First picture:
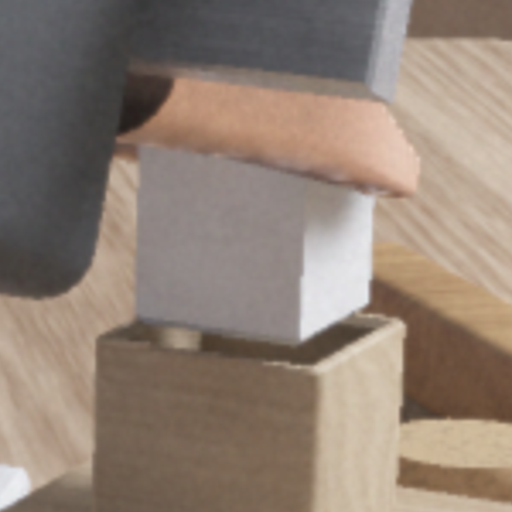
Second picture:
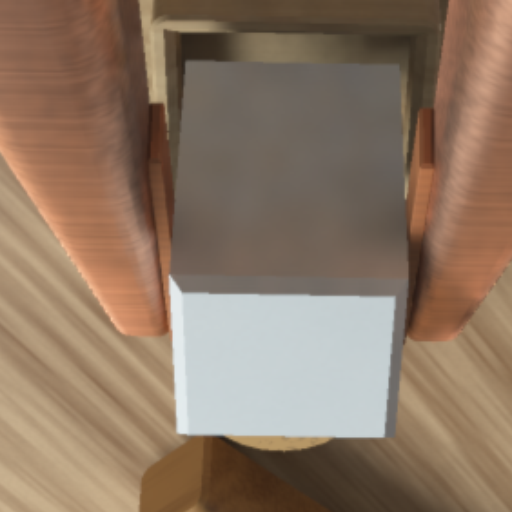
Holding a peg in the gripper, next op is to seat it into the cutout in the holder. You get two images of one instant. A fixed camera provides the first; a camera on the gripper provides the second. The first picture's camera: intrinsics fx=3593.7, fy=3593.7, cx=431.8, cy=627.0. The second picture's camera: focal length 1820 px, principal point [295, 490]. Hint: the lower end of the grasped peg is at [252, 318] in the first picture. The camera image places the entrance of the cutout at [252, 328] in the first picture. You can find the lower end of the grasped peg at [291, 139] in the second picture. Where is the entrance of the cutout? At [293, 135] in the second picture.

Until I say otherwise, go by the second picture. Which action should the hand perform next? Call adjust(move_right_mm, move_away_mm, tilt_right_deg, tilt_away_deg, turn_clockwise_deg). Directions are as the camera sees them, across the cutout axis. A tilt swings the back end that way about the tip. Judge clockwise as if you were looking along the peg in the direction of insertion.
adjust(0.2, 0.6, 0, 0, 0)
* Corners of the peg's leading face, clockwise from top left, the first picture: [146, 324], [212, 292], [355, 312], [294, 345]
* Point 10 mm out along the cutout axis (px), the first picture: [255, 241]
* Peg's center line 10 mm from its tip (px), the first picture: [255, 230]
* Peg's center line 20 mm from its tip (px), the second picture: [288, 282]
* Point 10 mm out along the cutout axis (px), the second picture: [292, 203]
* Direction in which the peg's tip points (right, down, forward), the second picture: [0.01, -0.77, 0.64]
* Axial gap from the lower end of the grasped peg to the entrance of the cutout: 0.001 m
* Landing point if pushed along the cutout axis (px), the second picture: [291, 130]
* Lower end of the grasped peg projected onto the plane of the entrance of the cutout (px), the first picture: [252, 329]

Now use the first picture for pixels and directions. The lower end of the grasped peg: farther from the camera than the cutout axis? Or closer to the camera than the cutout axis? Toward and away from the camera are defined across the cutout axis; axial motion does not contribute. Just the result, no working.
Closer

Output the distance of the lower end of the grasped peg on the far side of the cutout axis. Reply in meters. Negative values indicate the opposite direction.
-0.001
